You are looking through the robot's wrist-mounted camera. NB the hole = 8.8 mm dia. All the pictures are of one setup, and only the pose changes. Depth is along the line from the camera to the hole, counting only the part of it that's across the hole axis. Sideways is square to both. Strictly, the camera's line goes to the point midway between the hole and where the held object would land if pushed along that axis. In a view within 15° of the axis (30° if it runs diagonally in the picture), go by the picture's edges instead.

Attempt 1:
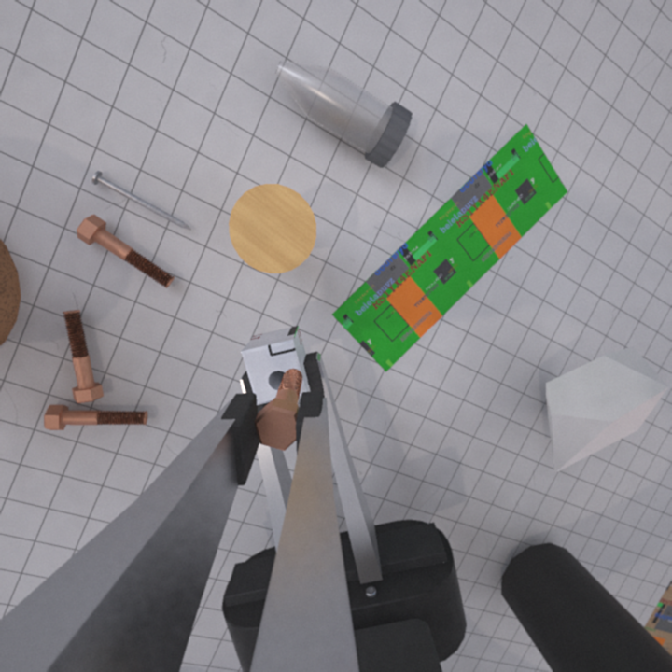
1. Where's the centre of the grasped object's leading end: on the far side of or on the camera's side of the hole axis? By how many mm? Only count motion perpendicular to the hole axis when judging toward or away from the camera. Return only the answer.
camera's side, 5.6 mm

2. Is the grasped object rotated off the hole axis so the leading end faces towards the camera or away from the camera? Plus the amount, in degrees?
away, 1°

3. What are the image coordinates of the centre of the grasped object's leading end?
(293,377)

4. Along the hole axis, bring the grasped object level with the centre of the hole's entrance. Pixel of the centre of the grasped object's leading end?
(294,372)

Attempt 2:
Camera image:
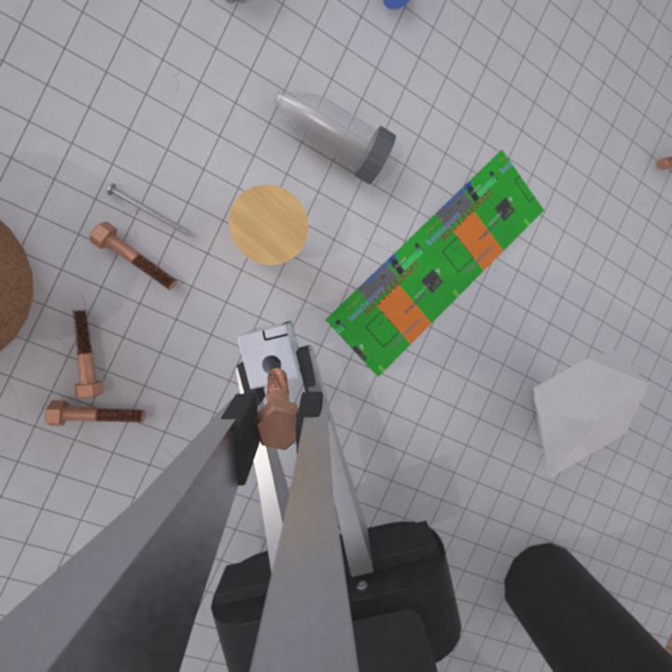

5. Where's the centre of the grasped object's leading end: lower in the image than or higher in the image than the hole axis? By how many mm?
lower, 1.6 mm

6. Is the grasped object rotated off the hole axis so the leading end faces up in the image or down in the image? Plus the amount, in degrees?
up, 6°

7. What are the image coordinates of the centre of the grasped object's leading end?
(277,377)

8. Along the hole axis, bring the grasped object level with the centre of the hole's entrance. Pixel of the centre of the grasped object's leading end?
(282,368)

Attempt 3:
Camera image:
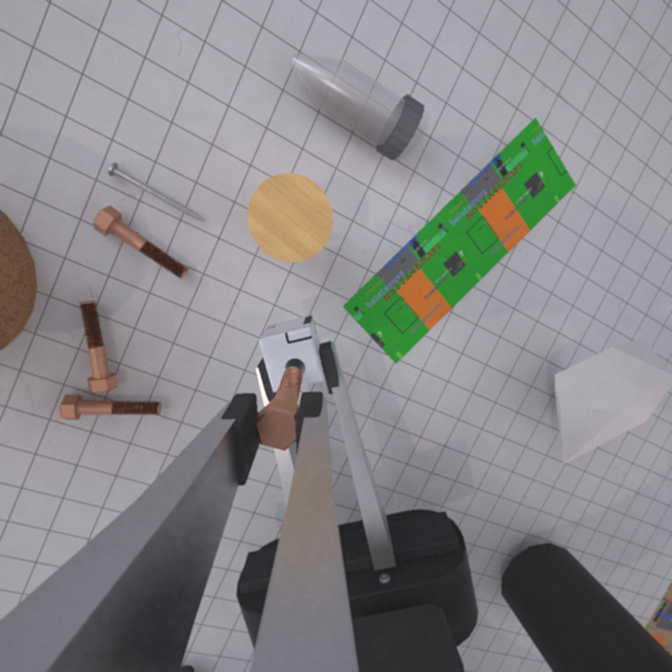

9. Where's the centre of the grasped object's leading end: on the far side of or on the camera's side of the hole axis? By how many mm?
0.0 mm

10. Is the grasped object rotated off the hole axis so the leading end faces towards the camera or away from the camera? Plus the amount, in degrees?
0°

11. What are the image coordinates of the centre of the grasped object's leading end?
(293,375)

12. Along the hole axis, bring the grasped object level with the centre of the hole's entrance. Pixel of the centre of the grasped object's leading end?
(295,368)

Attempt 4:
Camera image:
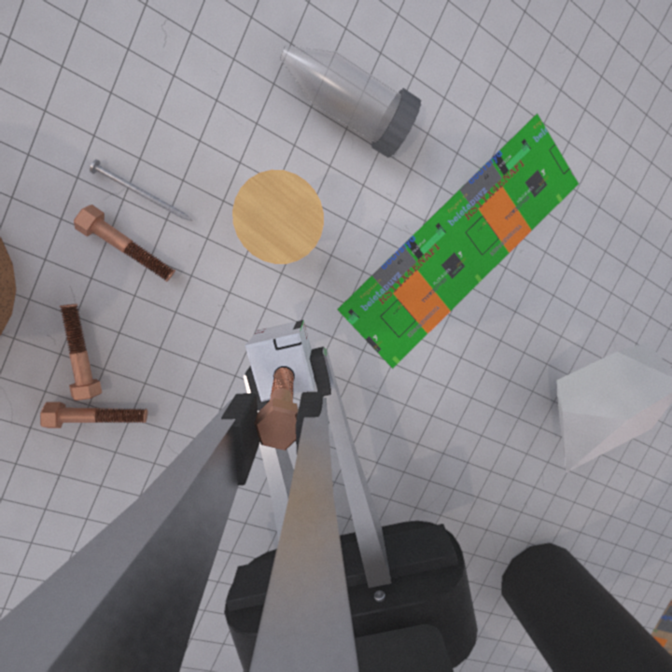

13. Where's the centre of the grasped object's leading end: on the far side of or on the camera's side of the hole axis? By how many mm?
far side, 0.1 mm

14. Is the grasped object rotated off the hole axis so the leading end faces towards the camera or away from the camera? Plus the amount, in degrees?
away, 2°

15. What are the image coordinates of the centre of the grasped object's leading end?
(283,376)

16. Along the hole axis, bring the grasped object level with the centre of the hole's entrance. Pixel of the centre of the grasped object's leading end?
(283,376)

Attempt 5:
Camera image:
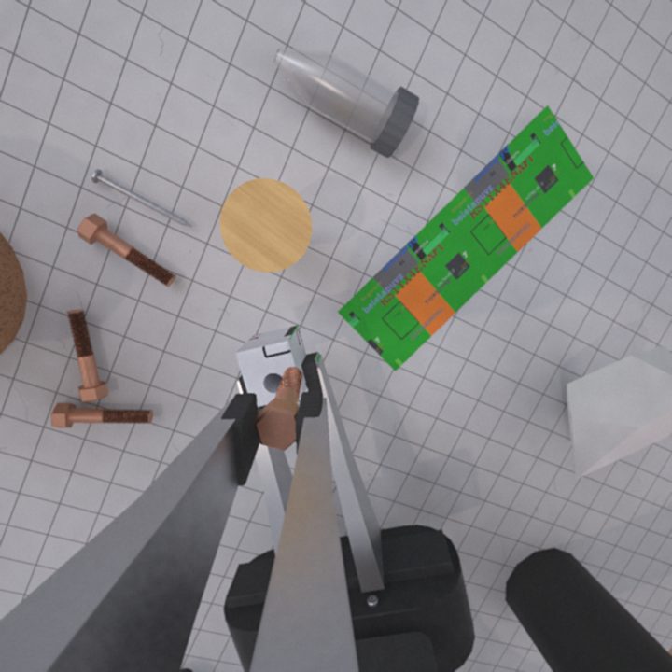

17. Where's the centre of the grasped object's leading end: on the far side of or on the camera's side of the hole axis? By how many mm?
camera's side, 6.8 mm

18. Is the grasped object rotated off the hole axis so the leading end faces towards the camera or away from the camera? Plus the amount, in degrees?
away, 3°

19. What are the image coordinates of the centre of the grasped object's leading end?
(293,375)

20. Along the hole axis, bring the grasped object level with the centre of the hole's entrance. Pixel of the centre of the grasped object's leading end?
(293,375)

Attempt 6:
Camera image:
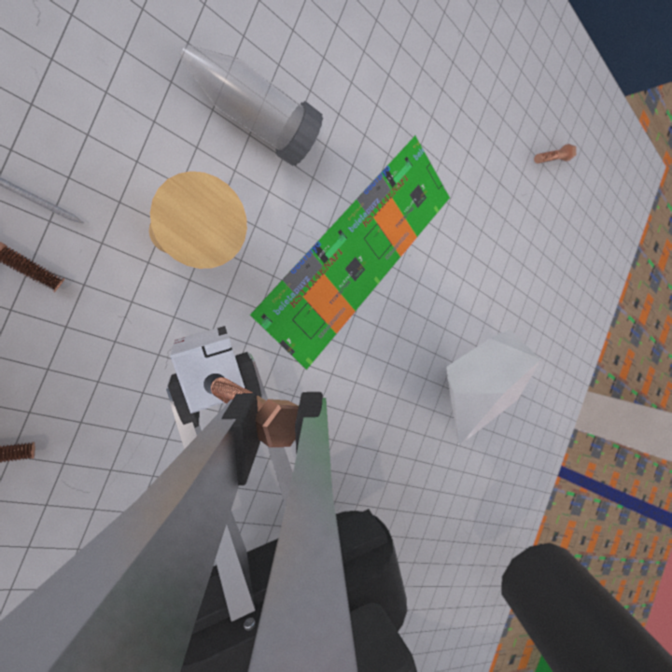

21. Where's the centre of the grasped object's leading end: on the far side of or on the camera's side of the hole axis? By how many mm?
far side, 0.1 mm

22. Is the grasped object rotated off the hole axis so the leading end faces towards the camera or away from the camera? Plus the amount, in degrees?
0°

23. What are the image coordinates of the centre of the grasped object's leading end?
(220,387)

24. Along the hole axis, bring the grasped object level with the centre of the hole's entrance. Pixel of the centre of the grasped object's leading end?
(220,383)

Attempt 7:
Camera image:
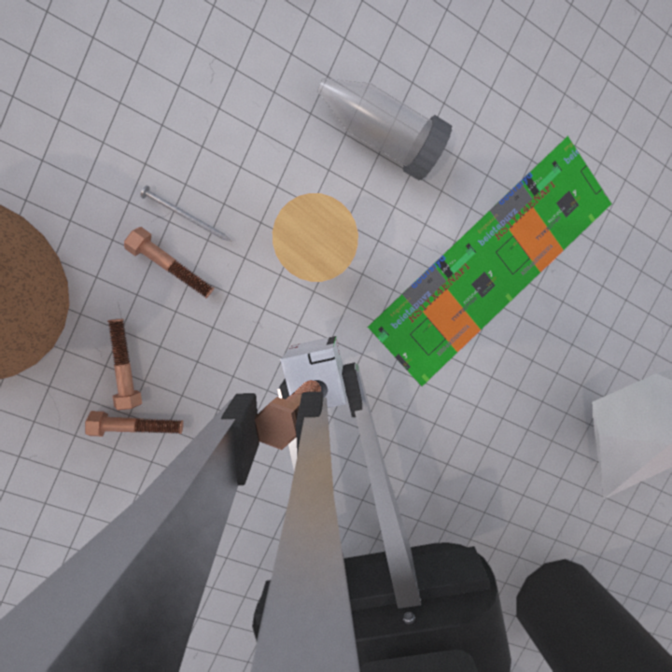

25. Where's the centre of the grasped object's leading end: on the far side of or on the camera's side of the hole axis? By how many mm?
camera's side, 1.0 mm

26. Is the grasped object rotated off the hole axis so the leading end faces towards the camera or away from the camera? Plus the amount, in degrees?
away, 3°

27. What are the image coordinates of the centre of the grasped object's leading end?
(311,389)

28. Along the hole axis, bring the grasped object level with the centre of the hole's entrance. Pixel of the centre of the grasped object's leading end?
(312,386)

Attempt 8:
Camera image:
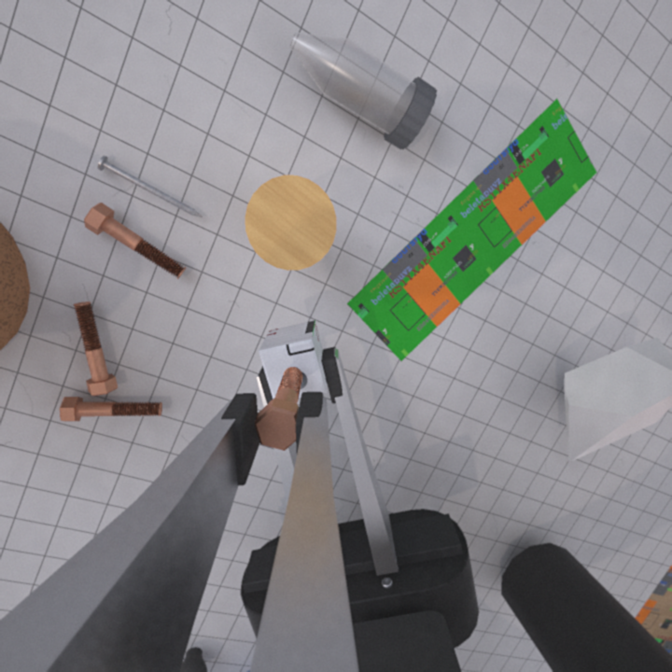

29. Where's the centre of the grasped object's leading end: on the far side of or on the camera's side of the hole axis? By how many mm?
camera's side, 2.8 mm

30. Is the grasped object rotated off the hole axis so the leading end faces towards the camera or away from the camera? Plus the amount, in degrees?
away, 4°

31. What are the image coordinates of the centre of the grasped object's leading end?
(293,375)

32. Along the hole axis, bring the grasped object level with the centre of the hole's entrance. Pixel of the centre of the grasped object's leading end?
(293,373)
